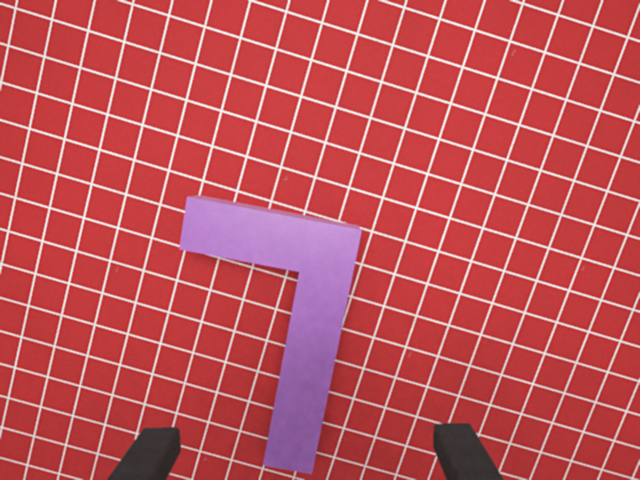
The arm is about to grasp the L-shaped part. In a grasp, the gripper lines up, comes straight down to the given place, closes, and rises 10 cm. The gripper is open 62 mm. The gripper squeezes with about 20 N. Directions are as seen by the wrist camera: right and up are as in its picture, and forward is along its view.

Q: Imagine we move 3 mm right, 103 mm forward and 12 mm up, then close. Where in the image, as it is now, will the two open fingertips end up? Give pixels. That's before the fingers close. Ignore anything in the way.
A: (253, 318) and (384, 316)

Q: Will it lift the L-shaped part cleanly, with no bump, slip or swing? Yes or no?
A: No

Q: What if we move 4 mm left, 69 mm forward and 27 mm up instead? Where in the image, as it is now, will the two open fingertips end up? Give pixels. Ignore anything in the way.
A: (225, 296) and (380, 294)

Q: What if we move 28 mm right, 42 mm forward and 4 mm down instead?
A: (301, 395) and (483, 392)

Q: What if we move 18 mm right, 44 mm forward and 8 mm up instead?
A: (274, 359) and (454, 357)

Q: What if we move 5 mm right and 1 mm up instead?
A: (201, 436) and (453, 432)

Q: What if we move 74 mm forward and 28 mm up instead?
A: (236, 292) and (387, 289)

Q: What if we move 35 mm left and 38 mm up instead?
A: (39, 285) and (290, 281)

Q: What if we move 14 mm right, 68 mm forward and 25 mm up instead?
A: (269, 299) and (425, 297)
